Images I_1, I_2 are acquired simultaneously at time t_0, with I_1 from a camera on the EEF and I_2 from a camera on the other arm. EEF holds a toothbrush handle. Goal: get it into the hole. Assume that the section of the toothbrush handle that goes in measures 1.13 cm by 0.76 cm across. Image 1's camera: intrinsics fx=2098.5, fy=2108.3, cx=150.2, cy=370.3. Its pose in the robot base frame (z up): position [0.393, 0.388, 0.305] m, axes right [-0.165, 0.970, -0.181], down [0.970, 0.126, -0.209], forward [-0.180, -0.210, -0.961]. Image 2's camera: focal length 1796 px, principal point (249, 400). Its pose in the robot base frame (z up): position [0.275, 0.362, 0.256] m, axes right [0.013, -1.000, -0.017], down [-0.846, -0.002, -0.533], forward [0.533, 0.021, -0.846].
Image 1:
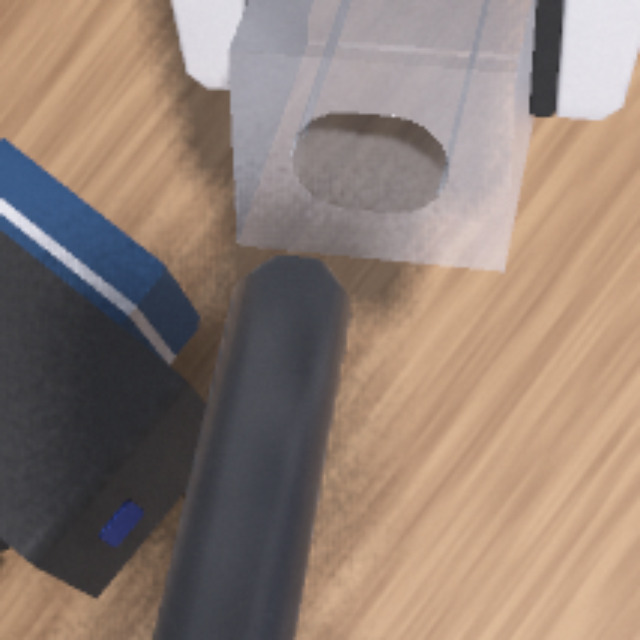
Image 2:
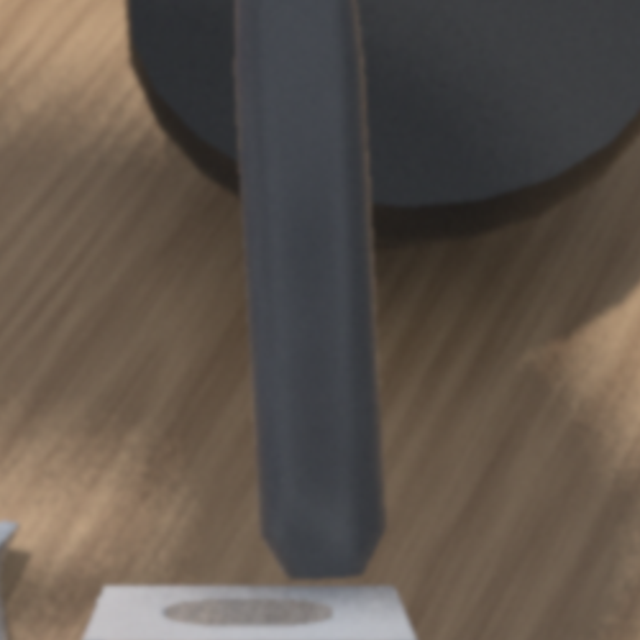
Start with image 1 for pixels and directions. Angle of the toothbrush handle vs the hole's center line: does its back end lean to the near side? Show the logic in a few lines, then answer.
If it were straight, the toothbrush handle would be seen about 39° from end-on
It's seen about 43° from end-on
Its back end leans 43 - 39 = 4° to the far side, so its leading end points to the near side
Answer: No
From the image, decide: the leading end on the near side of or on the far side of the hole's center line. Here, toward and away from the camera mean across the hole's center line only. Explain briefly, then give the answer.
Image 1: leading end at (297, 274), hole at (369, 163)
Image 2: leading end at (325, 576), hole at (249, 611)
Let g be the gap along the axis, d the offset away from image 1's camera, and s the offset to the right in image 1
s ≈ -3.3 mm
In image 1 it looks 11.7 mm out along the axis: 0.59 g + 0.81 d + 0.01 s = 11.7
In image 2 it looks 3.1 mm out along the axis: 0.98 g + 0.2 d + 0.05 s = 3.1
Solving: g = 0.4 mm, d = 14.2 mm
Answer: Far side
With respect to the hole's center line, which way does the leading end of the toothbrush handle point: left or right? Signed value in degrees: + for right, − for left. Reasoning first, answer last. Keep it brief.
Leading end at (297, 274)
30 mm back along its center line: (249, 513)
If it were straight, that would be at (229, 492)
The difference has a component of 24.4 px right
At about 11.9 px/mm, that's 24.4 / 11.9 = 2.1 mm
Its back end leans asin(2.1 / 30) = 4° that way, so its leading end points left
Answer: -4
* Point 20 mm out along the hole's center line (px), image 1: (329, 301)
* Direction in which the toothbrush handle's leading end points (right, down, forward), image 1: [0.19, -0.70, 0.69]
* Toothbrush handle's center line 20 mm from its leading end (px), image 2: (313, 349)
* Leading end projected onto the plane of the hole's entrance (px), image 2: (325, 580)
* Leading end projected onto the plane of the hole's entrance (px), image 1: (298, 271)
